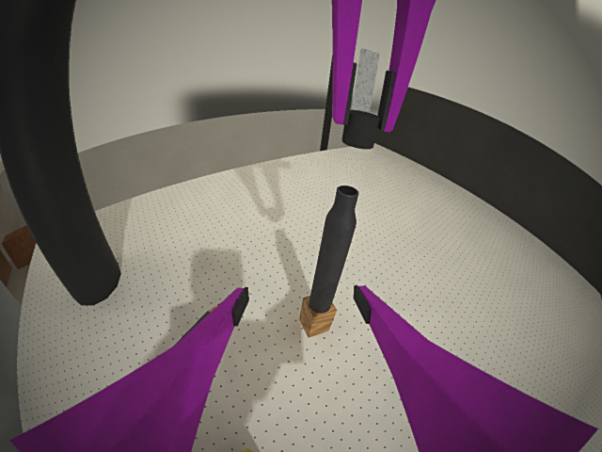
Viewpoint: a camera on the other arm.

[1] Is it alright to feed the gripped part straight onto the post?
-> Yes. It's lined up and straight, so guide it straight on.
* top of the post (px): [347, 190]
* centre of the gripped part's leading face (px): [357, 143]
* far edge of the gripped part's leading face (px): [358, 139]
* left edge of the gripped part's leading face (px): [341, 140]
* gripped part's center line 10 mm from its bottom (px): [361, 124]
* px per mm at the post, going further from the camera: 0.8
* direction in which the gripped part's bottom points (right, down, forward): [-0.09, 0.79, 0.60]
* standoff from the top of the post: 26.9 mm
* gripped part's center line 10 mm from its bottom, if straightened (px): [361, 124]
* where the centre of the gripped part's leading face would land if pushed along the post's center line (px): [347, 190]
